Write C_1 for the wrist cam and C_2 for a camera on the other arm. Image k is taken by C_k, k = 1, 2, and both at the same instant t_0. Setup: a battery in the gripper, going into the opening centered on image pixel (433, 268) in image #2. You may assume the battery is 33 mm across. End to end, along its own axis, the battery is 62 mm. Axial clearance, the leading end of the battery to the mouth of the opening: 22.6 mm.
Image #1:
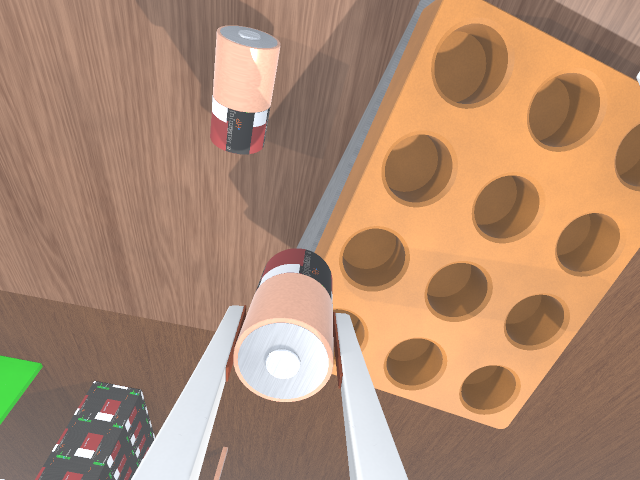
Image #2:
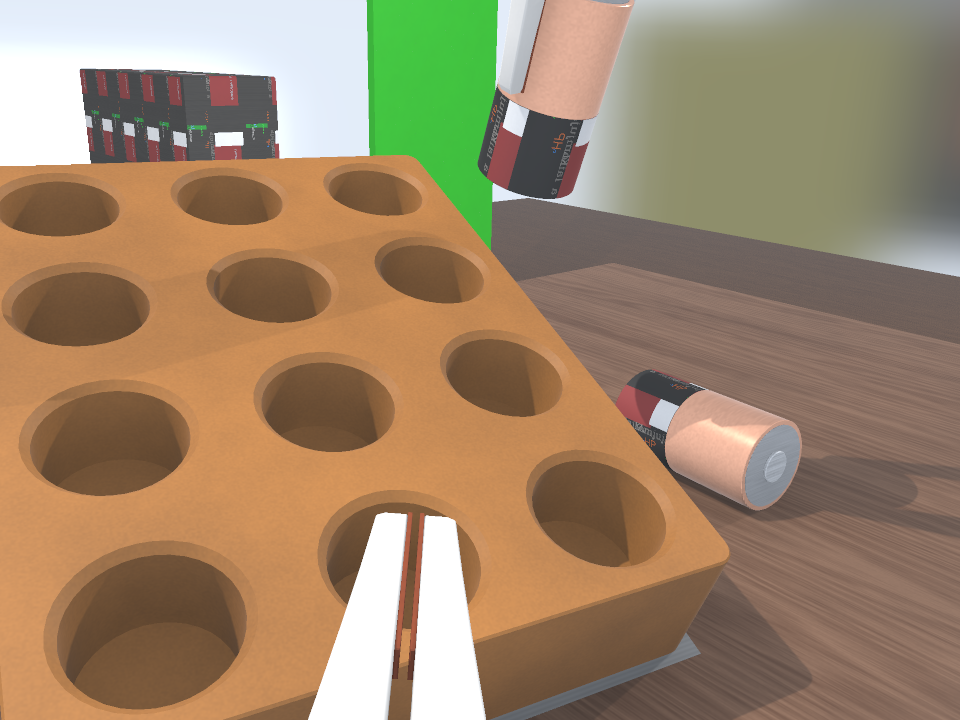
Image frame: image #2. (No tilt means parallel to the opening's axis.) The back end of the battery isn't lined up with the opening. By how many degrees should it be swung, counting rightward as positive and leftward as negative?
-2°

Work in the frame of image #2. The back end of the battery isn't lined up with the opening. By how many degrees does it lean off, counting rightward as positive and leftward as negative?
+2°

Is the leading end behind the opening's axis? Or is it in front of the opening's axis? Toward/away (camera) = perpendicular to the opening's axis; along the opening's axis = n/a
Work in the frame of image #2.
Behind

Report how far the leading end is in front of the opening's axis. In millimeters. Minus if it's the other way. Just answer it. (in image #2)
-33.1

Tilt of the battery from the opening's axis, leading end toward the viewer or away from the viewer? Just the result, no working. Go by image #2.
Toward

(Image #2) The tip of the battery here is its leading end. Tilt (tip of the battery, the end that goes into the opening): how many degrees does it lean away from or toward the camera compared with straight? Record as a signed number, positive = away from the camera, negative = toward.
-2°

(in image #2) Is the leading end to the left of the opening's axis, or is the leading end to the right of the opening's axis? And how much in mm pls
Right, 22.3 mm

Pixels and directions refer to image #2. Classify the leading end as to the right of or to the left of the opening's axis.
Right
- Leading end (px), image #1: (297, 280)
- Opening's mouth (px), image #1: (374, 259)
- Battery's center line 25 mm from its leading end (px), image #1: (292, 307)
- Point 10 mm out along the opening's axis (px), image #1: (377, 267)
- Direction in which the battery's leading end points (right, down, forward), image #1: [0.02, -0.34, 0.94]
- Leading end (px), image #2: (525, 175)
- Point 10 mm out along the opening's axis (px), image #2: (438, 241)
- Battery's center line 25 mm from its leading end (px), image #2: (546, 103)
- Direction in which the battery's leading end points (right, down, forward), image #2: [-0.23, 0.78, 0.58]
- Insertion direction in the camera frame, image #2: [-0.20, 0.77, 0.61]
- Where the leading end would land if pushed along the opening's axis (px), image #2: (510, 233)
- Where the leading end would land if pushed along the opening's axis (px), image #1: (298, 261)
